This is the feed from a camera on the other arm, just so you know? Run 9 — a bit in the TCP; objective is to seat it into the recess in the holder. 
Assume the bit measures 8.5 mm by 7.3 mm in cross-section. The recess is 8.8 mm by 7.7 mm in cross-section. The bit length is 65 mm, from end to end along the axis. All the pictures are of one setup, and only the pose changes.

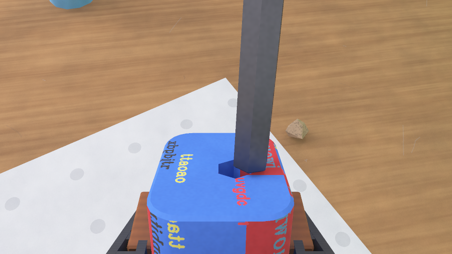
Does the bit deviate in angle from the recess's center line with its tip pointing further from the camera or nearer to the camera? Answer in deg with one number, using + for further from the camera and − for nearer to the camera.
+1

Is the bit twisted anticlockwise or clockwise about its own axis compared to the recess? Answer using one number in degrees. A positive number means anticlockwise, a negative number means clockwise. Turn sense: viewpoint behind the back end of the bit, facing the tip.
-12

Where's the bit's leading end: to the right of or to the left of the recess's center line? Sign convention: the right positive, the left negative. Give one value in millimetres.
+3.6
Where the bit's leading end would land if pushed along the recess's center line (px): (250, 168)
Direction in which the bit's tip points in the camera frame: [-0.04, 0.91, 0.41]

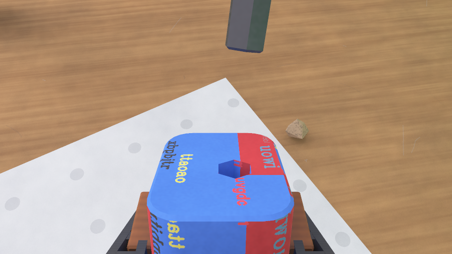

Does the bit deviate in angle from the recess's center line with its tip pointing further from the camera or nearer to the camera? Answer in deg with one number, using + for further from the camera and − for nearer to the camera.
-7

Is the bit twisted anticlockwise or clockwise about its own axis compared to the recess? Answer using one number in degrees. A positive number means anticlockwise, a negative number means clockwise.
+3

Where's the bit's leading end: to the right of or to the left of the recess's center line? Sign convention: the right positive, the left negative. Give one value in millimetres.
+1.3
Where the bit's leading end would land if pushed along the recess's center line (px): (240, 166)
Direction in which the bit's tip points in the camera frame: [-0.13, 0.95, 0.29]

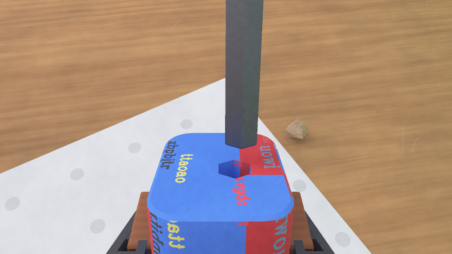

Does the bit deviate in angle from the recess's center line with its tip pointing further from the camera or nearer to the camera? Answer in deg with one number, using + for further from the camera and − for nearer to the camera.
0

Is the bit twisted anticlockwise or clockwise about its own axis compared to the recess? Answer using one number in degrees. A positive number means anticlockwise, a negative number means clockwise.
-2

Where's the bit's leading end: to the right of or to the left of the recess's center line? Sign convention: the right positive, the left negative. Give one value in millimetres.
+1.3
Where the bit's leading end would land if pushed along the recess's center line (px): (240, 162)
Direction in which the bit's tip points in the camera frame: [0.00, 0.92, 0.40]

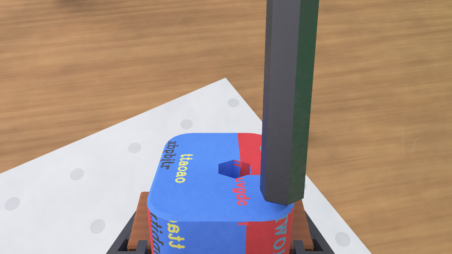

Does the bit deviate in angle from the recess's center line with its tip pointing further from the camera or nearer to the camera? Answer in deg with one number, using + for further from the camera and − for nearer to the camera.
-6

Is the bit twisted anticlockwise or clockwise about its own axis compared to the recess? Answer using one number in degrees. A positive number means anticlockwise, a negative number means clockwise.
+6

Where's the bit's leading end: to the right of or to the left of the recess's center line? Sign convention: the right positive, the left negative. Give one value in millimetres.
+10.0
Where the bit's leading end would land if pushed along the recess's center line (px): (280, 208)
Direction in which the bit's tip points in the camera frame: [0.00, 0.96, 0.29]

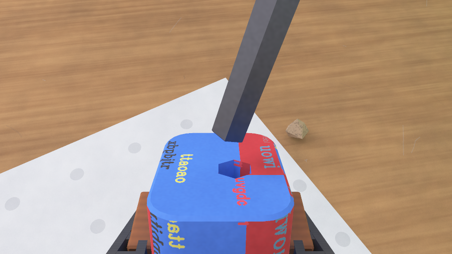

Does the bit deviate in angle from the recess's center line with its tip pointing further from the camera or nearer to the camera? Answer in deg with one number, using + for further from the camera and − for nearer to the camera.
+9

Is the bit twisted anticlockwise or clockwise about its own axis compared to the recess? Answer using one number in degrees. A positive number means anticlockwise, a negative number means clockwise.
-13

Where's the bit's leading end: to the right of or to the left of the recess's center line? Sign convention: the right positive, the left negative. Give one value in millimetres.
-1.6
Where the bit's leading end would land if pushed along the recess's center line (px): (227, 166)
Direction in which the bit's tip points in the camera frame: [-0.29, 0.81, 0.51]

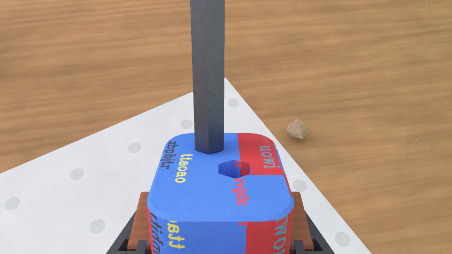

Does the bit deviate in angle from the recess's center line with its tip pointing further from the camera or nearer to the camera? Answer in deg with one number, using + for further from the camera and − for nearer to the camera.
0

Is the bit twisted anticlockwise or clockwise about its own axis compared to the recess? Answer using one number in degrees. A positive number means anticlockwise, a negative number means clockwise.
-2

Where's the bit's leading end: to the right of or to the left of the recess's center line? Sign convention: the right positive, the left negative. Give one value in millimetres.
-6.2
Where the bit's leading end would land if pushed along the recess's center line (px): (209, 148)
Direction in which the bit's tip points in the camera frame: [0.00, 0.92, 0.40]

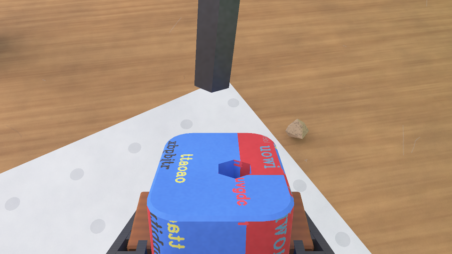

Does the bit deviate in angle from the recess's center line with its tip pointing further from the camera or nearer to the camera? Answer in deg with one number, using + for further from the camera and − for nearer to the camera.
+18

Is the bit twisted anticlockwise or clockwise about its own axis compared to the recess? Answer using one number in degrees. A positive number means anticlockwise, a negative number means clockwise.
+1

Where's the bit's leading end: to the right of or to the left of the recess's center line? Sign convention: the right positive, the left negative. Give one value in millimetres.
-5.3
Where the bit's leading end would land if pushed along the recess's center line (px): (212, 164)
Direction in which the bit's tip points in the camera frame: [-0.09, 0.75, 0.66]

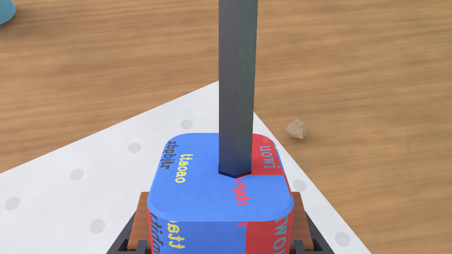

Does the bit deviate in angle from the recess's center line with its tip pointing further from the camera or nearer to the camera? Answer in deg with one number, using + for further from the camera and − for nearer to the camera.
0

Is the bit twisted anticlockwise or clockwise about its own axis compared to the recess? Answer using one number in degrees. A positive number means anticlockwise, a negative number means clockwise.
0

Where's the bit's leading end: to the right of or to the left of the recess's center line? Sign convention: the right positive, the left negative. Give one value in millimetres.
0.0
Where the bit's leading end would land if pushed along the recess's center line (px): (234, 168)
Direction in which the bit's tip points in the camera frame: [0.00, 0.92, 0.40]
